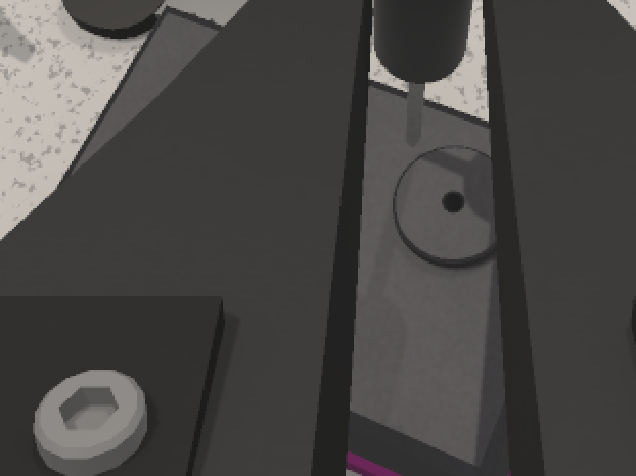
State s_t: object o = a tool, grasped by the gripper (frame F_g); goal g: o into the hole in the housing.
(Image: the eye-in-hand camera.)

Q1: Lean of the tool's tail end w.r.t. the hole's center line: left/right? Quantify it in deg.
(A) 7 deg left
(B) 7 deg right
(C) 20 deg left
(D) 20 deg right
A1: B
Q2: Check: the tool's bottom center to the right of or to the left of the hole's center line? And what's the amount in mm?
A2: 4 mm left
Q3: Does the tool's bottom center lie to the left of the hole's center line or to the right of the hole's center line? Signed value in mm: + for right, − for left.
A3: -4
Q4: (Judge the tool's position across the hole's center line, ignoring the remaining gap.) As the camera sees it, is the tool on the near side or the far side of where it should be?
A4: the far side
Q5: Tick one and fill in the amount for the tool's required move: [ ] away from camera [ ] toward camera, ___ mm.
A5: Toward camera, 8 mm
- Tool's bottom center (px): (412, 146)
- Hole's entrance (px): (453, 201)
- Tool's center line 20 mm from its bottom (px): (417, 76)
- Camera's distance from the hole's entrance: 15.6 cm
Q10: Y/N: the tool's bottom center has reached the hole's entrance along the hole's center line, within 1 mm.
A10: Yes
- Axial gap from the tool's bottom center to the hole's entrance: 0 mm
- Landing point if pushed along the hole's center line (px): (412, 147)
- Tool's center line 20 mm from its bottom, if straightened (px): (397, 79)
